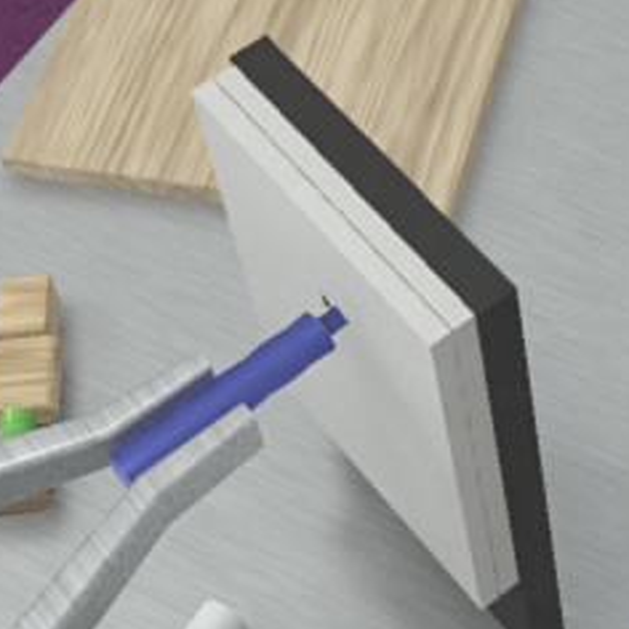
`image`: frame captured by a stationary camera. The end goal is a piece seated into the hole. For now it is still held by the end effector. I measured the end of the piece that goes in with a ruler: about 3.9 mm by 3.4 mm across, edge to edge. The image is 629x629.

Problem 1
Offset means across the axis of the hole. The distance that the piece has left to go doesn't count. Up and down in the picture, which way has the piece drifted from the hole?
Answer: Down
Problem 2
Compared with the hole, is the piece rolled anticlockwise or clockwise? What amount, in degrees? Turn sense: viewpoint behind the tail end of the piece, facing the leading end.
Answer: Unclear from this view: somewhere between 26° clockwise and 29° anticlockwise. A closer look or another angle would help.
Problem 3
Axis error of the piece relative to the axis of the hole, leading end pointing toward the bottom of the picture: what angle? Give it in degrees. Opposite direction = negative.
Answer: -2
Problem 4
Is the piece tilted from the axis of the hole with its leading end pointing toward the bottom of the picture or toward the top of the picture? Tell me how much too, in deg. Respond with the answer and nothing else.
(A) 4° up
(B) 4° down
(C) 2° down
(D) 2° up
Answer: D
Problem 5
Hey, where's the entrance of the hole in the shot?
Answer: (326, 302)
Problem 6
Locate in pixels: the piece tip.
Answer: (341, 315)
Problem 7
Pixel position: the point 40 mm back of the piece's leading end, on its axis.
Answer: (147, 457)
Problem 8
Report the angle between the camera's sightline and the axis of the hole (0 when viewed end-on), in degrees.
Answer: 77°
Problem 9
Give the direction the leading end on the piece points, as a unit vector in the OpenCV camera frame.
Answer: [0.72, -0.50, 0.47]
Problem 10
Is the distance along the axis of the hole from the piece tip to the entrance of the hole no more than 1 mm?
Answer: yes
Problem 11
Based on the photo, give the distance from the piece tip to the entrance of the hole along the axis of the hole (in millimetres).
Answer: 0.3 mm
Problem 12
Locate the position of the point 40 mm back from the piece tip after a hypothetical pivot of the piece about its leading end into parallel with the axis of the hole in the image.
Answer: (141, 452)
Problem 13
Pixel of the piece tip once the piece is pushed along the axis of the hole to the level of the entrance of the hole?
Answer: (342, 314)
